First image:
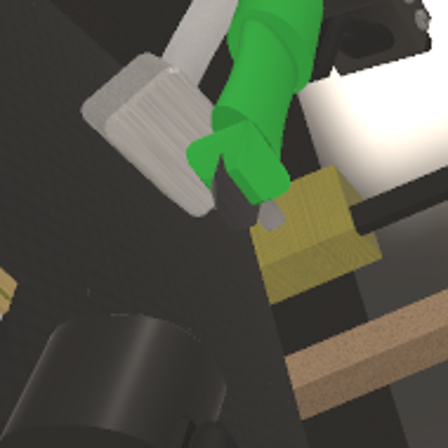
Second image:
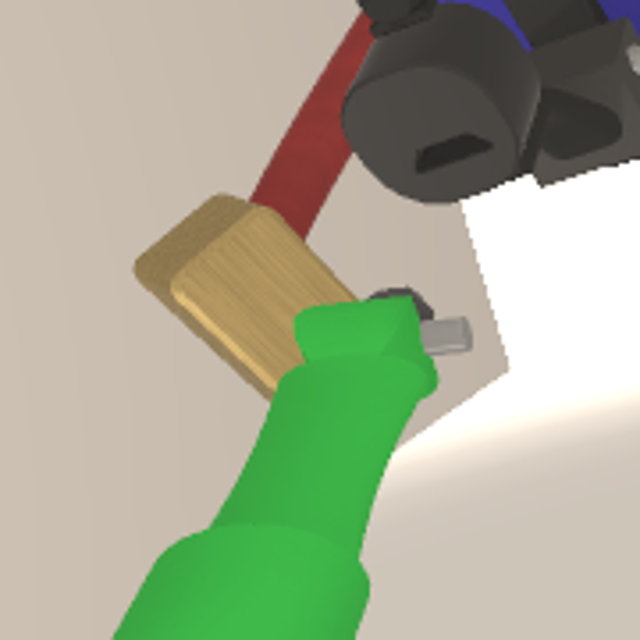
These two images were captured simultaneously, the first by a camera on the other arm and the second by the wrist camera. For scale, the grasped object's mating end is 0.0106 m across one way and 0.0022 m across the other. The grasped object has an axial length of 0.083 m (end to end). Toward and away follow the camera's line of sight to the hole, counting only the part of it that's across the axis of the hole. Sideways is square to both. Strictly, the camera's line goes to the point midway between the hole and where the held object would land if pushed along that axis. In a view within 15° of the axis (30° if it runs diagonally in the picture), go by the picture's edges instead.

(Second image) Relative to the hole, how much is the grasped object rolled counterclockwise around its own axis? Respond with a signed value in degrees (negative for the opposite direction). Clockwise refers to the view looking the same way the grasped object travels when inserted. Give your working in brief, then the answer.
Across its tip, its midline runs from (374, 294) to (416, 290)
Matched to the hole, that would run from (377, 299) to (413, 285)
So it's rolled about 16° clockwise
=> -16
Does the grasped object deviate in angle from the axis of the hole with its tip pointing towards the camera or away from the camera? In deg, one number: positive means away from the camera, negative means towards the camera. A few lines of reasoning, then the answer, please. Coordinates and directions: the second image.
If it were straight, the grasped object would be seen about 41° from end-on
It's seen about 32° from end-on
Its rear end leans 41 - 32 = 9° towards the camera, so its tip points away from the camera
=> 9
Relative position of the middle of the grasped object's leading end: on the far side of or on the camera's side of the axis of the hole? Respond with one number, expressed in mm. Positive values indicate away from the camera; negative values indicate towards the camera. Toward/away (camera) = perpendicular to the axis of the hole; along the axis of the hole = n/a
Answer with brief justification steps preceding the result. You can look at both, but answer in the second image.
The second image: tip at (395, 292), hole at (449, 151)
The first image: tip at (225, 219), hole at (165, 368)
Let g be the gap along the axis, d the offset away from the second image's camera, and s the offset to the right in the second image
s ≈ 0.0 mm
In the second image it looks 18.2 mm out along the axis: 0.58 g + 0.82 d = 18.2
In the first image it looks 23.5 mm out along the axis: 0.83 g + 0.56 d - 0.08 s = 23.5
Solving: g = 25.5 mm, d = 4.1 mm
=> 4.1
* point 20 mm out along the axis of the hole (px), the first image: (205, 262)
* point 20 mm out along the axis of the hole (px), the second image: (415, 239)
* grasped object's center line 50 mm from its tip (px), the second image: (276, 555)
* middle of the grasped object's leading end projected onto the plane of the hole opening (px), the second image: (439, 177)
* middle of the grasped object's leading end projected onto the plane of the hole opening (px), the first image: (176, 352)
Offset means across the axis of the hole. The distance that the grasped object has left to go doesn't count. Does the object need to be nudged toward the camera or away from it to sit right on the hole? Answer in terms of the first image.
Away from it
